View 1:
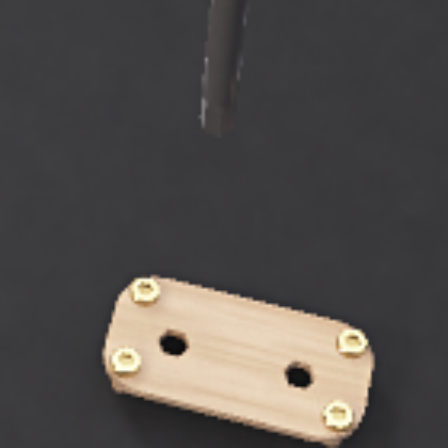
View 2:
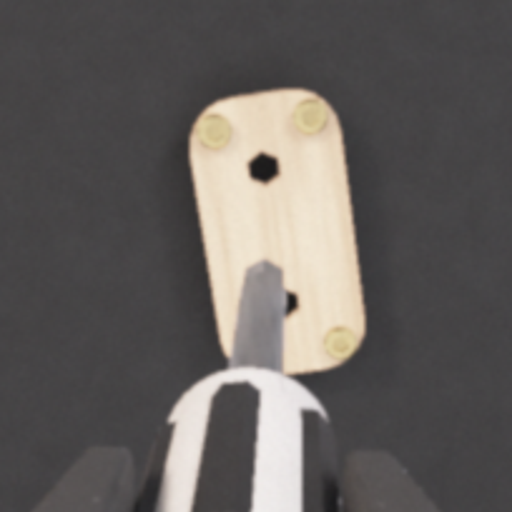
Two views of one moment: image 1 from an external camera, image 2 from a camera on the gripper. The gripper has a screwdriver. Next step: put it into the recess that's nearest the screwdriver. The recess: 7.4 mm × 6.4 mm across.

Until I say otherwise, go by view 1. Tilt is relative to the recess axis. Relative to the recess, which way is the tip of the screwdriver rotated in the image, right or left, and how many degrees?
Right, 3 degrees
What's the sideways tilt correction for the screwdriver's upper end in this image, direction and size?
Right, 3°
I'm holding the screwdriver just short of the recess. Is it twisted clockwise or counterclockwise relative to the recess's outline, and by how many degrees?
Clockwise, 9 degrees.
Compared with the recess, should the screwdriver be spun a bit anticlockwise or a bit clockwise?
anticlockwise
